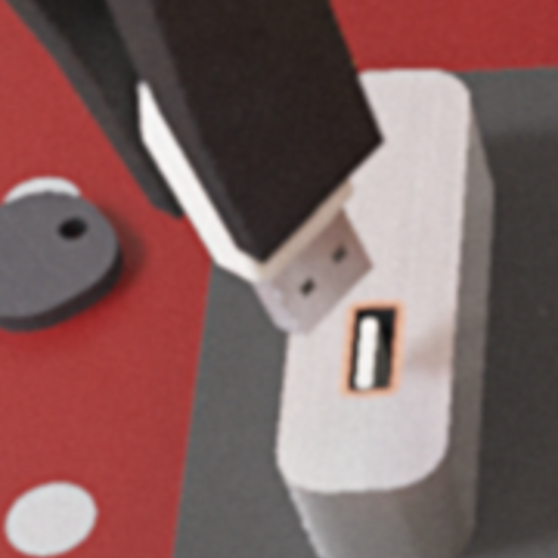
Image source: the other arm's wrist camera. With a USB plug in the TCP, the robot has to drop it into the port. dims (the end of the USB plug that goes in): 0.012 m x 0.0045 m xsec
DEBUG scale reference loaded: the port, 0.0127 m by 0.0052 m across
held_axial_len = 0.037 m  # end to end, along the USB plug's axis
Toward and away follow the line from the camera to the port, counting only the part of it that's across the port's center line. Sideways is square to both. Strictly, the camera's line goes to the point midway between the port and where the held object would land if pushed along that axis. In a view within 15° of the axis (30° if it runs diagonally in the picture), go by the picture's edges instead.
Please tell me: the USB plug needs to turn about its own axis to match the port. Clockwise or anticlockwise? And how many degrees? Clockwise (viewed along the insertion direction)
Anticlockwise, 38.1°
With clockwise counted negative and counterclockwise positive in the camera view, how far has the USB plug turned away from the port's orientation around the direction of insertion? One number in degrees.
-38.1°
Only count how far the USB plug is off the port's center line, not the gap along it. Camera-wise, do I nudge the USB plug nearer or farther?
farther
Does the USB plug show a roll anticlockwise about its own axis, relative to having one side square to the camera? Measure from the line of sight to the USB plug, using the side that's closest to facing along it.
Yes
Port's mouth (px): (372, 348)
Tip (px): (326, 296)
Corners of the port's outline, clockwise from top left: (354, 307), (398, 304), (391, 390), (346, 392)
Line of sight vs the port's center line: 41.2°
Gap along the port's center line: 11.5 mm
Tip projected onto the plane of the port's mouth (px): (350, 361)
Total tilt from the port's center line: 6.2°
